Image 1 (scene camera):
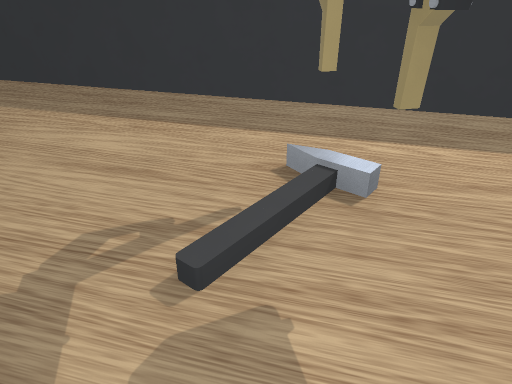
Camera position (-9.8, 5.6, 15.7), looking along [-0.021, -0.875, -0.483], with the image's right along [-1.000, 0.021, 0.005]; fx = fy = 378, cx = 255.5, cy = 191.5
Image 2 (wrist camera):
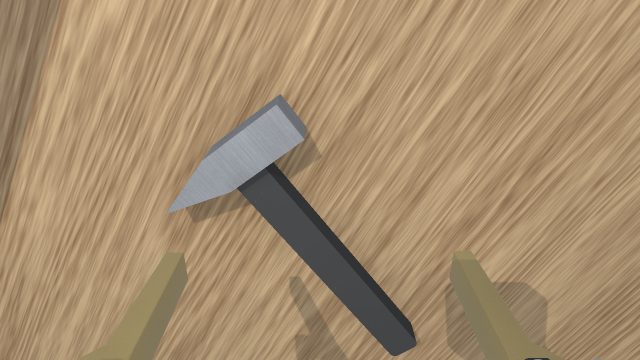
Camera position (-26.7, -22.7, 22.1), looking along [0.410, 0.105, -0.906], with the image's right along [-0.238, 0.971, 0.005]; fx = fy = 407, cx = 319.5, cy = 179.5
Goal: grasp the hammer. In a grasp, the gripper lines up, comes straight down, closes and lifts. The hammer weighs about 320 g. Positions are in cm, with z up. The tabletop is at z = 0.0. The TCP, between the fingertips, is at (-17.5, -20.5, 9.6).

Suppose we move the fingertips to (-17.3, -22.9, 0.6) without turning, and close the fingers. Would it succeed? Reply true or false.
true

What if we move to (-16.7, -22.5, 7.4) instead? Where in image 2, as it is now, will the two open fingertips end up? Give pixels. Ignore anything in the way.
(150, 241) and (383, 240)

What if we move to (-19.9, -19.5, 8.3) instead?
(228, 202) and (488, 201)

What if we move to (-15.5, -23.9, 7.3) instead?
(118, 256) and (345, 255)

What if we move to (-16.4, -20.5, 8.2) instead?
(193, 266) and (431, 265)

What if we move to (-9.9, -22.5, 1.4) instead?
(180, 275) and (338, 274)

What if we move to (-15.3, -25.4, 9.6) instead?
(50, 286) and (309, 285)
